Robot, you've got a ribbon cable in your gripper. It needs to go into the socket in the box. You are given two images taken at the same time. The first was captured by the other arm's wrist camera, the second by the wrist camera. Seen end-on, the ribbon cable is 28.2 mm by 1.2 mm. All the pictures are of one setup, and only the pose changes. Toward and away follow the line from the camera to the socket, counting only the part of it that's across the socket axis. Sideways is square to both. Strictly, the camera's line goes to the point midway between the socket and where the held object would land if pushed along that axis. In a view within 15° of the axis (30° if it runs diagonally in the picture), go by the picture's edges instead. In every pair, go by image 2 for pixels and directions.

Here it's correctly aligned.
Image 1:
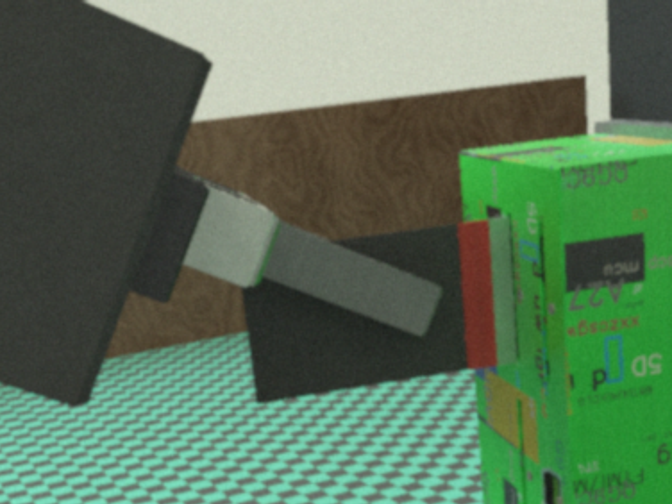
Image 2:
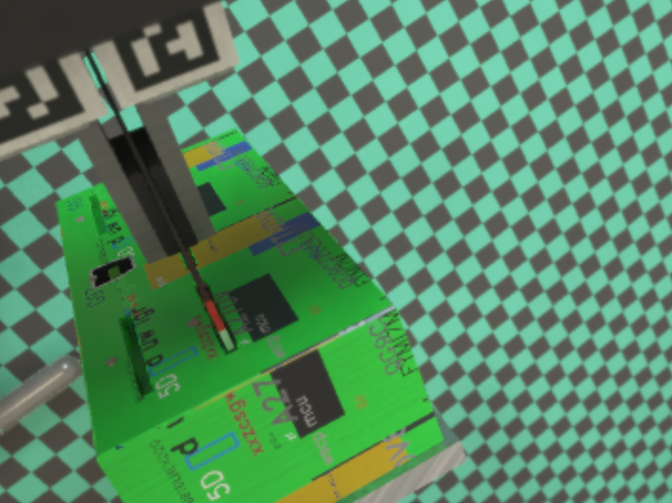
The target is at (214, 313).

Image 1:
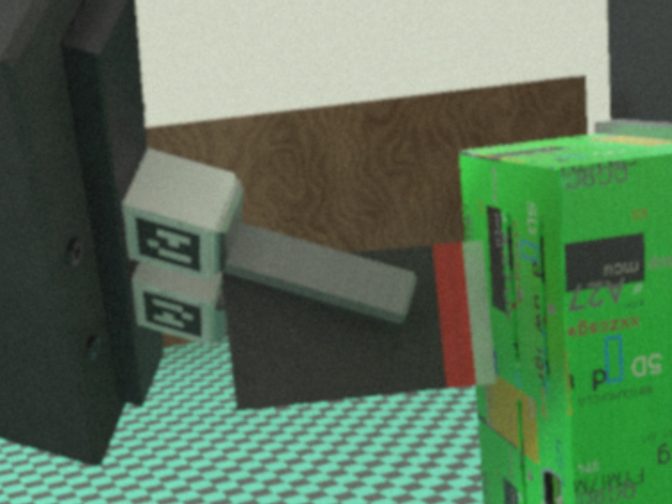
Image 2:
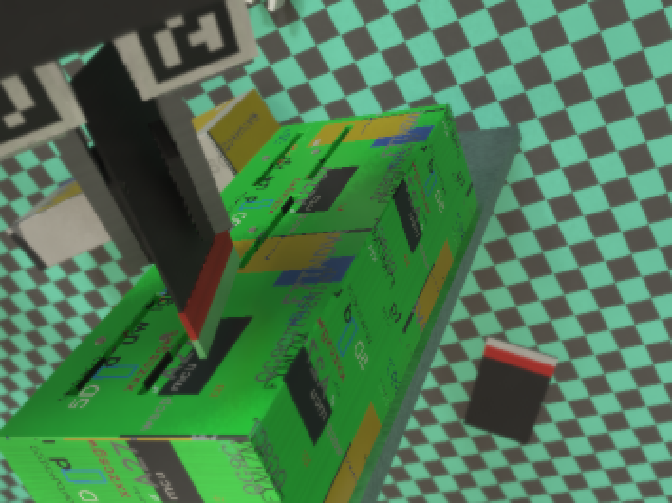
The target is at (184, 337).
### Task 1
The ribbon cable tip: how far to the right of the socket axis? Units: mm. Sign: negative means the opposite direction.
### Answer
8.3

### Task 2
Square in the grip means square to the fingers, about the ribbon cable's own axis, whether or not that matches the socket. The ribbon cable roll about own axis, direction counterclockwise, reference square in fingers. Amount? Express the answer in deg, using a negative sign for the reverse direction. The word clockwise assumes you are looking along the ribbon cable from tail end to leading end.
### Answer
-27

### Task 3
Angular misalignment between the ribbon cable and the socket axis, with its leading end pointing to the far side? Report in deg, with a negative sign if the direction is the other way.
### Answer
4

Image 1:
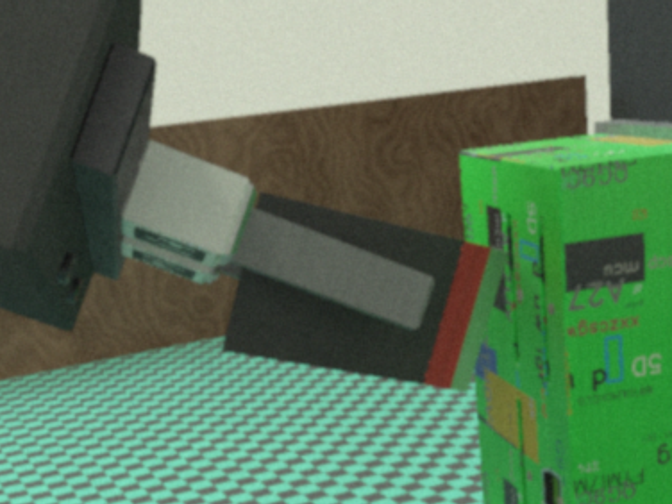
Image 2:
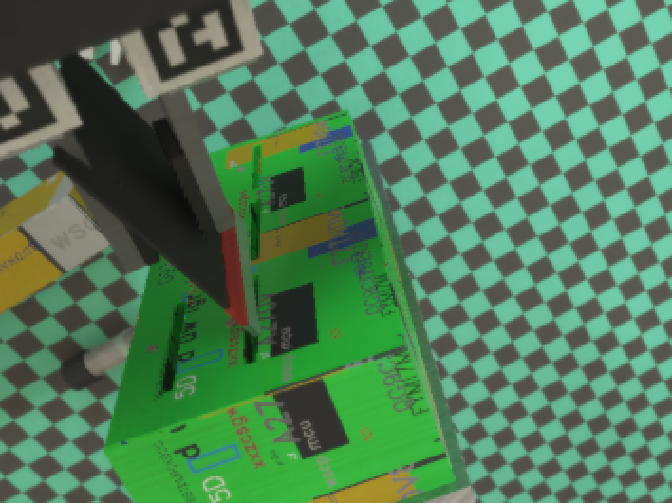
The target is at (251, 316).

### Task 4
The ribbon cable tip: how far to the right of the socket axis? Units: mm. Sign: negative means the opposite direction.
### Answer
2.7

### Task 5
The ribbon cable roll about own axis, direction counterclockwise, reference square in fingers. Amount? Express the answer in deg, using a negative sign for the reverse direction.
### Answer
-16

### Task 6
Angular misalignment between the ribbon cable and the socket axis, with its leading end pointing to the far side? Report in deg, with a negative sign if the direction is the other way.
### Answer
18

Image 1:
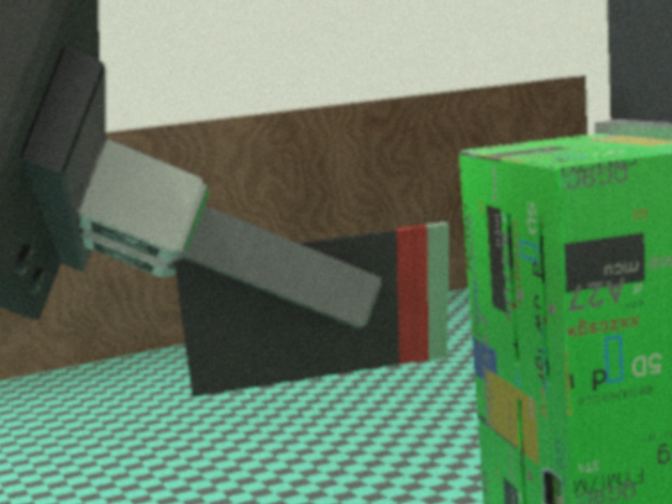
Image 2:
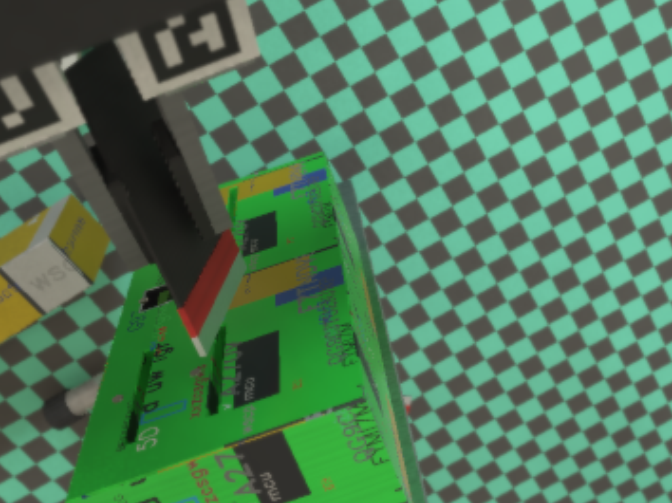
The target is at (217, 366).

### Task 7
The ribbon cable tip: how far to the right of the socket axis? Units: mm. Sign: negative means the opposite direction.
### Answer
5.7

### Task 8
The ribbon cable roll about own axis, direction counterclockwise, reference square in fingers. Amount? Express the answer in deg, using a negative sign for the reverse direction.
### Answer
-28

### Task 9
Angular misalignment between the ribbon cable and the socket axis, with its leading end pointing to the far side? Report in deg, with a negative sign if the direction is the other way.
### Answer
0
